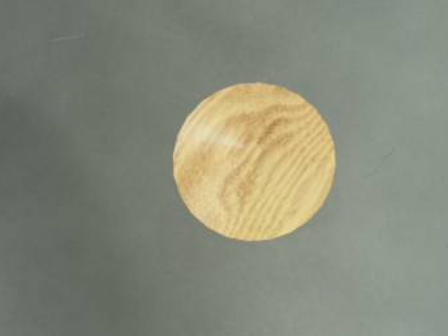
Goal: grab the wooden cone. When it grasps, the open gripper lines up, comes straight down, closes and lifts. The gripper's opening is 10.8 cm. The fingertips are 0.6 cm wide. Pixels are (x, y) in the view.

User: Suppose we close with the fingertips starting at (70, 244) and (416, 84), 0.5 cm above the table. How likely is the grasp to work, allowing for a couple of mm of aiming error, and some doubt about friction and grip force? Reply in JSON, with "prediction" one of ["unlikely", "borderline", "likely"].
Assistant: {"prediction": "unlikely"}
